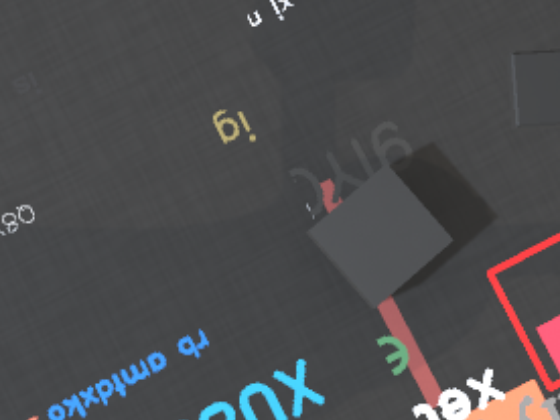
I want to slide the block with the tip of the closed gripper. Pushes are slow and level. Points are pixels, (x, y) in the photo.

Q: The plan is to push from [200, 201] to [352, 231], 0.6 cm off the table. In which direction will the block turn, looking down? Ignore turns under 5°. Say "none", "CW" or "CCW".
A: CCW
